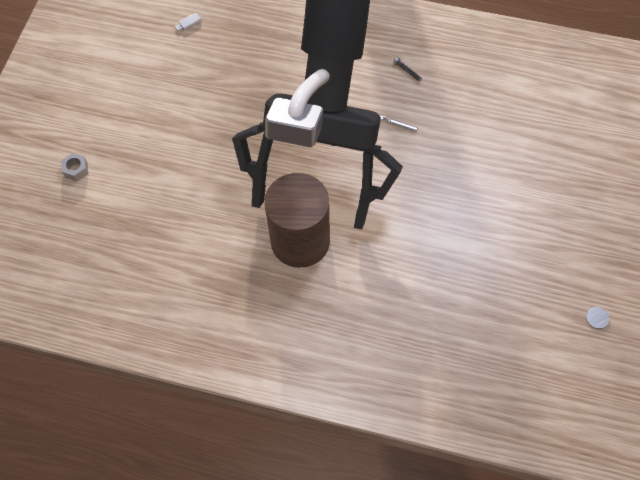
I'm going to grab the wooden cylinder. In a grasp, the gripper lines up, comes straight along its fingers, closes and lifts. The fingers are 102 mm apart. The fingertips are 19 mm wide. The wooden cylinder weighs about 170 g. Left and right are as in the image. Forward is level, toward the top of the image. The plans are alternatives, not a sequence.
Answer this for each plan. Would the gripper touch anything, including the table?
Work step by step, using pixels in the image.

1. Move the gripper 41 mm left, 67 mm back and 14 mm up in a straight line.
Path of the gripper's tip: [308, 214] to [267, 267]
Height above the table: 13 mm to 27 mm
After 46 mm, the body of the gripper hits the wooden cylinder at [304, 173].
Answer: Yes.

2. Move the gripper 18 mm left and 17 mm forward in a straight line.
Path of the gripper's tip: [308, 214] to [291, 201]
Height above the table: 13 mm to 13 mm
Nothing is in the way.
Answer: No.
